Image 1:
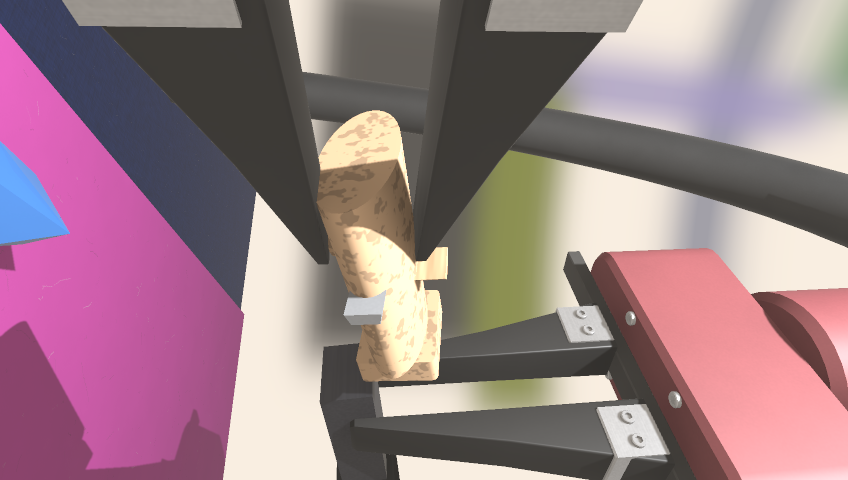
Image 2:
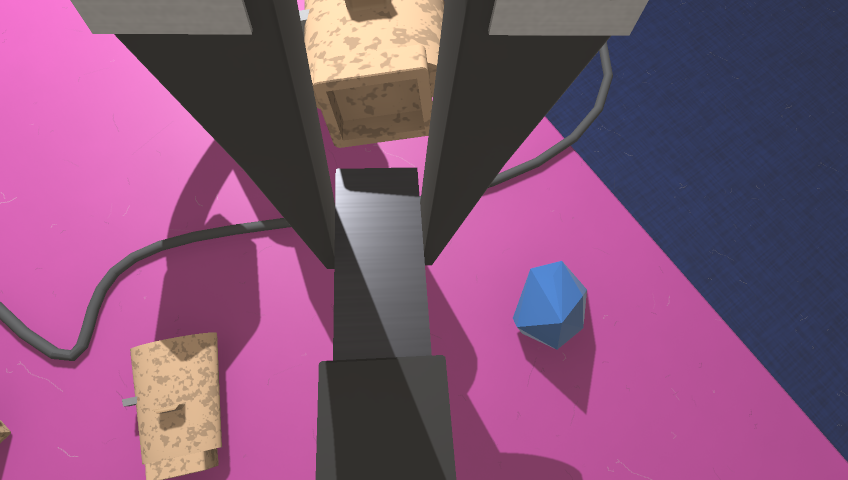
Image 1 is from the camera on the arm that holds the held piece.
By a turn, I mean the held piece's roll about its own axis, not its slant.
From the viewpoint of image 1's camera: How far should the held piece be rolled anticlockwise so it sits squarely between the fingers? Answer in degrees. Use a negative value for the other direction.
10
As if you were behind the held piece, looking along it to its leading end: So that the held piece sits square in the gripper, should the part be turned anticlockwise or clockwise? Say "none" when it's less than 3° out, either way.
Anticlockwise
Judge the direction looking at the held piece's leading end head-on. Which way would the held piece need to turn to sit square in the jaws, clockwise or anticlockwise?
Clockwise
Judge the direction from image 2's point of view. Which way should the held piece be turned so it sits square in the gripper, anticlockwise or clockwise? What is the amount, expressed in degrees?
Clockwise, 10°
